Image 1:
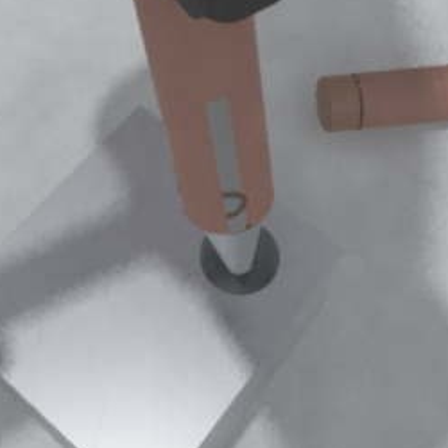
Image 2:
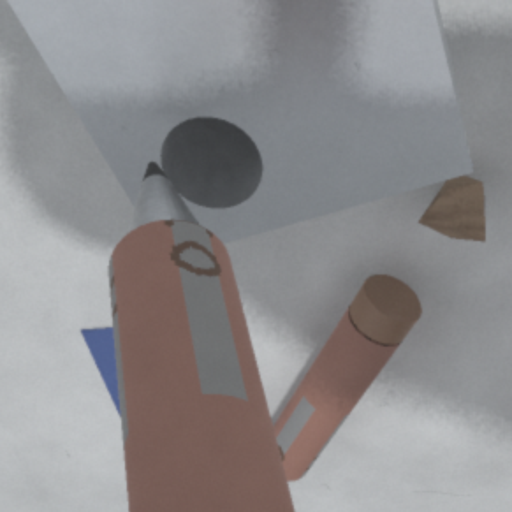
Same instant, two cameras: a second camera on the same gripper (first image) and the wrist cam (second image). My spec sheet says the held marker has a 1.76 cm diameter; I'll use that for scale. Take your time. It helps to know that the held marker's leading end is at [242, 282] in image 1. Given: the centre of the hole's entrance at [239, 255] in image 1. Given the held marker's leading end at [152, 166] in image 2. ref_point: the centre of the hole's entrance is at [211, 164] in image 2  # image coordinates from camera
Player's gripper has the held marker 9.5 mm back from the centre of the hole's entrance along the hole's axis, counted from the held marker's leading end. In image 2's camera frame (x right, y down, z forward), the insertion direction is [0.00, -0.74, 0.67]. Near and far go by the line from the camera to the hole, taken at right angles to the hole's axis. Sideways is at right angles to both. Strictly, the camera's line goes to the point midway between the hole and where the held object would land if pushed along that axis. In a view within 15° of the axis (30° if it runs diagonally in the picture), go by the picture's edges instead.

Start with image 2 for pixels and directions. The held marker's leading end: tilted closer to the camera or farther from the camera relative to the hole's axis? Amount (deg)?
Farther, 5 degrees

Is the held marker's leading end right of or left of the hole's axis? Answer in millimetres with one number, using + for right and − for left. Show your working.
Leading end at [152, 166], hole at [211, 164]
Gap along the axis ≈ 9.5 mm
Pushed straight in, it lands at [161, 137]
Its miss has a component of 55.5 px left
Scale that way ≈ 5.78 px/mm
Offset = 55.5 / 5.78 = 9.6 mm
Answer: -9.6

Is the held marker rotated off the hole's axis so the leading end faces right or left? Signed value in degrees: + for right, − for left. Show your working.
Leading end at [152, 166]
50 mm back along its center line: [187, 364]
If it were straight, that would be at [88, 373]
The difference has a component of 93.0 px right
At about 8.07 px/mm, that's 93.0 / 8.07 = 11.5 mm
Its rear end leans asin(11.5 / 50) = 13° that way, so its leading end points left
Answer: -13

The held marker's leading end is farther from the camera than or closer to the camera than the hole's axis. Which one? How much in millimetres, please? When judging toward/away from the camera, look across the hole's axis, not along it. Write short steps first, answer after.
Image 2: leading end at [152, 166], hole at [211, 164]
Image 1: leading end at [242, 282], hole at [239, 255]
Let g be the gap along the axis, d the offset away from image 2's camera, and s the offset to the right in image 2
s ≈ -9.6 mm
In image 2 it looks 2.9 mm out along the axis: 0.52 g + 0.85 d + 0.05 s = 2.9
In image 1 it looks 1.3 mm across the axis (right is positive): 0.94 d - 0.33 s = 1.3
Solving: g = 9.7 mm, d = -2.0 mm
Answer: Closer, 2.0 mm
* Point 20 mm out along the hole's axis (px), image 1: [243, 219]
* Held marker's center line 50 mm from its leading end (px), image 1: [215, 124]
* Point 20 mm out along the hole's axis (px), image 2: [198, 228]
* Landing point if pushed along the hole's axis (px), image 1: [240, 297]

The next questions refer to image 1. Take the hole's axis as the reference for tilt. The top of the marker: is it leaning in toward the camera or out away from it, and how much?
Out away from the camera, 11 degrees

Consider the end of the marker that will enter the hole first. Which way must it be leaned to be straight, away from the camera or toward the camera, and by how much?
Away from the camera, 11°
